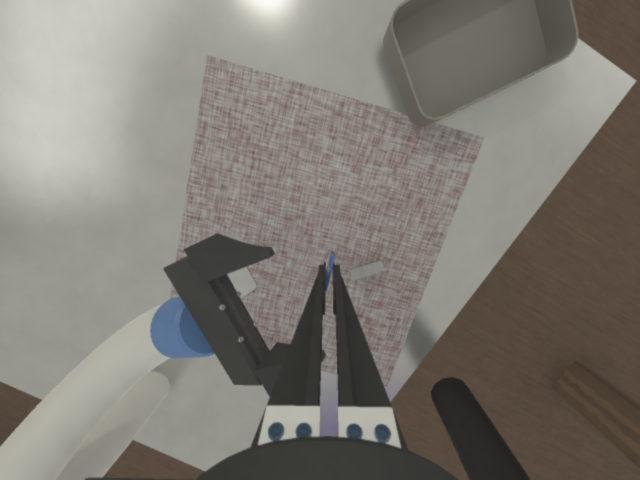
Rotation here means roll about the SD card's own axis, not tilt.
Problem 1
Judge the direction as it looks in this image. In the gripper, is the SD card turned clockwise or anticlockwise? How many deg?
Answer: clockwise, 13°
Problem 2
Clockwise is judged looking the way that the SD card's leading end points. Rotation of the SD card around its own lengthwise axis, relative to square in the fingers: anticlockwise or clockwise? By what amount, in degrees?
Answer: clockwise, 13°
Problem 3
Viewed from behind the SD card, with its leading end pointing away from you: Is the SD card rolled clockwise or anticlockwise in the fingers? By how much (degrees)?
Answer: clockwise, 13°
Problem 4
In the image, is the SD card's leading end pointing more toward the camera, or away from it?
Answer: away
